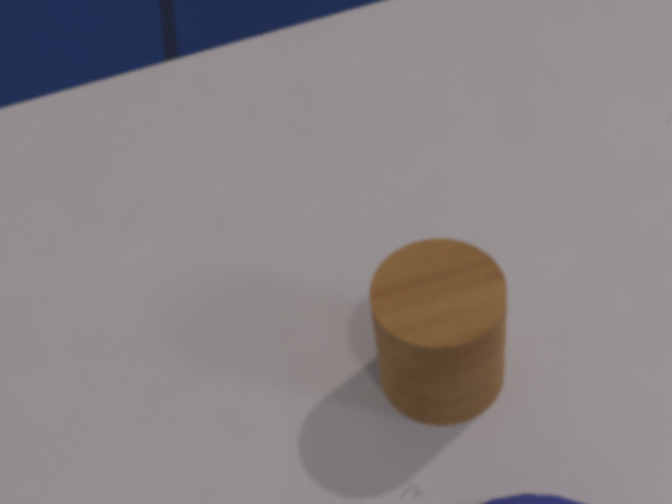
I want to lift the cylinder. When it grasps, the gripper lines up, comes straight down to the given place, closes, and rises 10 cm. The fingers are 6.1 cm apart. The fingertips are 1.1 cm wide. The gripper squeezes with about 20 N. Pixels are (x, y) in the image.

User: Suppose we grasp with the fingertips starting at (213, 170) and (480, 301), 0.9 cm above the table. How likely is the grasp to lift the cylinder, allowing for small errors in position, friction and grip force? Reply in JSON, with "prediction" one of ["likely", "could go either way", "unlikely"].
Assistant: {"prediction": "unlikely"}
